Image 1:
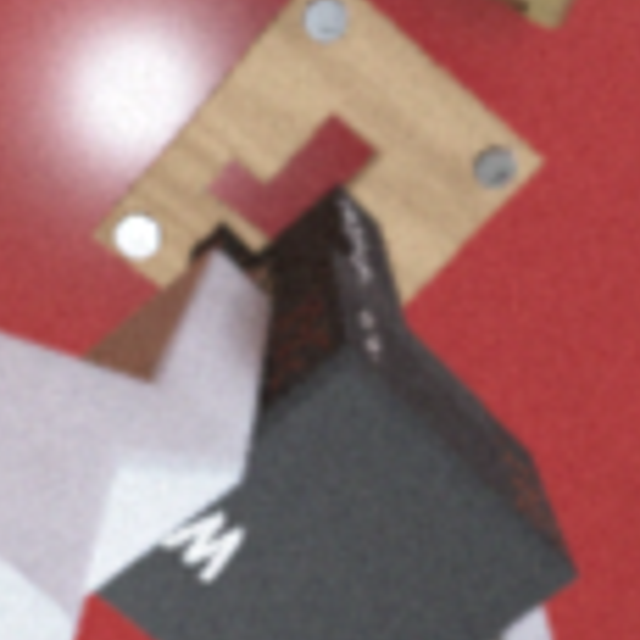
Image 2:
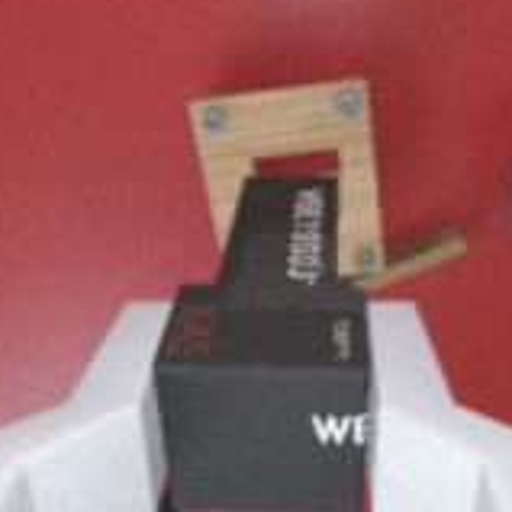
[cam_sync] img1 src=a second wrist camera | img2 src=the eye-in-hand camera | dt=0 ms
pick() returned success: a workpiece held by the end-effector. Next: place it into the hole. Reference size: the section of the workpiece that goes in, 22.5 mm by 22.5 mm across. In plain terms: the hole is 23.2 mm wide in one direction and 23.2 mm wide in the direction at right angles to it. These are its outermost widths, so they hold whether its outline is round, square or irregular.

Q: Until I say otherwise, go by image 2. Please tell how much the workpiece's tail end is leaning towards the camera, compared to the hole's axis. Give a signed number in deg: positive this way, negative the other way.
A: -3

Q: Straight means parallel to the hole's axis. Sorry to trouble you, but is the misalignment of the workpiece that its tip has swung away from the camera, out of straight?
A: No

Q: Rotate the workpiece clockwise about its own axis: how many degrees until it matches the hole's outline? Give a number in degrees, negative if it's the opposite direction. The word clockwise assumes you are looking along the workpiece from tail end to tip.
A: -8

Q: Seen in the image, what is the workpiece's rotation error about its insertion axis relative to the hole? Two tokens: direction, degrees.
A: clockwise 8

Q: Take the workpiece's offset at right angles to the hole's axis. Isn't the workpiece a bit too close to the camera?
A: Yes

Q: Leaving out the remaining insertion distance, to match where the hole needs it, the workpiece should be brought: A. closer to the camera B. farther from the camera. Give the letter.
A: B
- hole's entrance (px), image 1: x=307, y=186
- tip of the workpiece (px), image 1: x=301, y=253
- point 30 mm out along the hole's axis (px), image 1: x=304, y=262
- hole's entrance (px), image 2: x=301, y=193
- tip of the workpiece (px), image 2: x=292, y=217
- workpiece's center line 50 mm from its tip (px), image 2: x=276, y=343
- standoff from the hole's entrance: 21 mm
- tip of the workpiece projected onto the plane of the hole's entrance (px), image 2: x=295, y=186
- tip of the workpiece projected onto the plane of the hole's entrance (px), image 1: x=303, y=202
